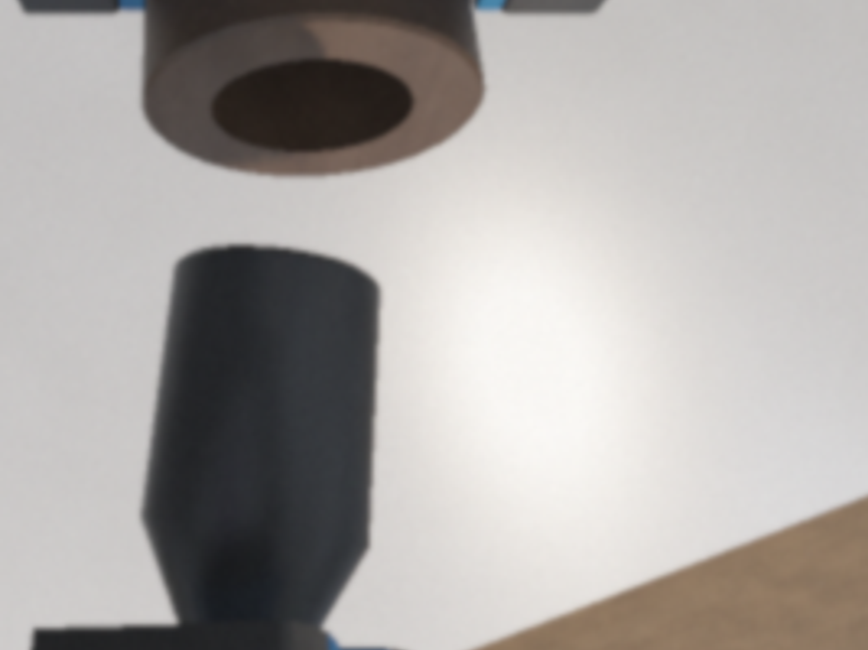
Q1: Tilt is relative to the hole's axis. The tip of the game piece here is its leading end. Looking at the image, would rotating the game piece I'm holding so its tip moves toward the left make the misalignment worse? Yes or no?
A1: No
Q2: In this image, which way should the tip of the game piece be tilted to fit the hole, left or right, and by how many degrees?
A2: Left, 8 degrees
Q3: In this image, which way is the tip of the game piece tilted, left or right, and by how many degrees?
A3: Right, 8 degrees
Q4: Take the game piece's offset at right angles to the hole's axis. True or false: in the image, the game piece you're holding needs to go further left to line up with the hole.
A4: False
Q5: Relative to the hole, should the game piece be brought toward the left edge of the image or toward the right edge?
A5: It should be brought toward the right edge.
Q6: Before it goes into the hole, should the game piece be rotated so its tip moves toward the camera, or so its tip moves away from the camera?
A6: It should be rotated so its tip moves away from the camera.
